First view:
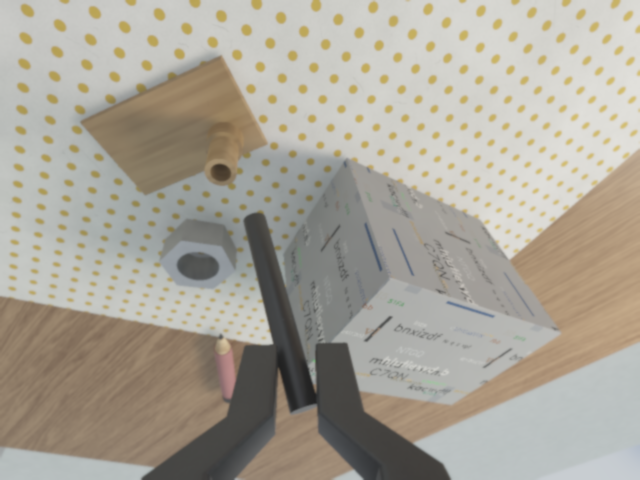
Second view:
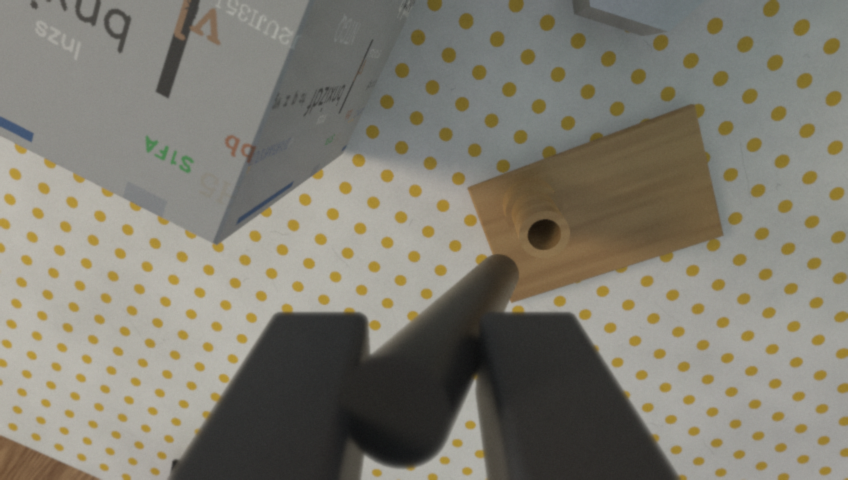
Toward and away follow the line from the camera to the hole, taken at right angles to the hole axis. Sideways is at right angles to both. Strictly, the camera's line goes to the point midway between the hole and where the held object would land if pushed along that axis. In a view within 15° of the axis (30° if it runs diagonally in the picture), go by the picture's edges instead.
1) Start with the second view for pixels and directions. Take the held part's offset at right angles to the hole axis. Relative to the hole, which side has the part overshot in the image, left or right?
Left
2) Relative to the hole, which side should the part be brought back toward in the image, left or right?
Right
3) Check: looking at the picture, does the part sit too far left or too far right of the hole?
Too far left
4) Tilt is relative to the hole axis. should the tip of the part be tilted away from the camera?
no
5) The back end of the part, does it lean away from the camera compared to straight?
No
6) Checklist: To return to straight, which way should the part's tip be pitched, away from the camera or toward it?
The tip should be pitched 18° toward the camera.
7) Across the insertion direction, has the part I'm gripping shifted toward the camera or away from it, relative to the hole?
It has shifted toward the camera.
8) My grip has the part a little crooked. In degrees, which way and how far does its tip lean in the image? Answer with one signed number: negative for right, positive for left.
-5°
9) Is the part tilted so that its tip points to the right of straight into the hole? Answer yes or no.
yes
